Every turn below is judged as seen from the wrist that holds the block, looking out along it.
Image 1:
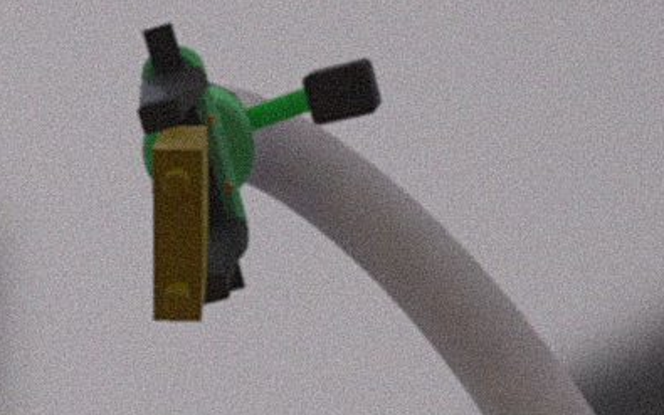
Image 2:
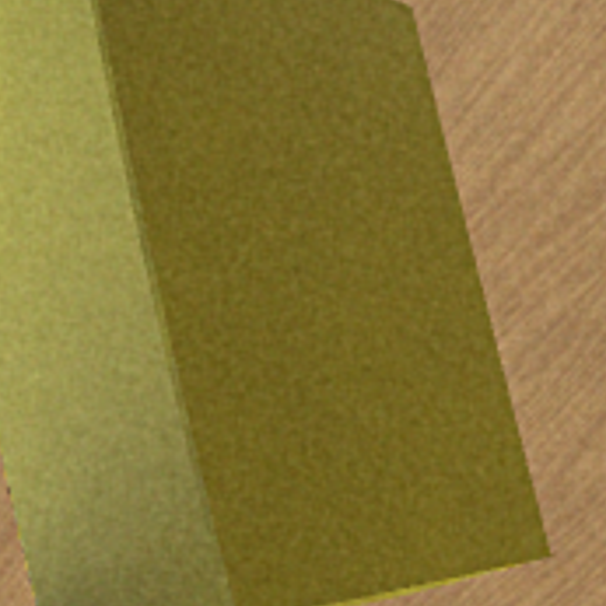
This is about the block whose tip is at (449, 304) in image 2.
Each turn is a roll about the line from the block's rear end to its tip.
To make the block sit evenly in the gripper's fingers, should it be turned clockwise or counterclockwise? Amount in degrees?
Clockwise, 15 degrees

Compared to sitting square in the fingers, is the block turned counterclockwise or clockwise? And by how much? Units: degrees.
Counterclockwise, 15 degrees

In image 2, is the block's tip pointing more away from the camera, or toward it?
Away
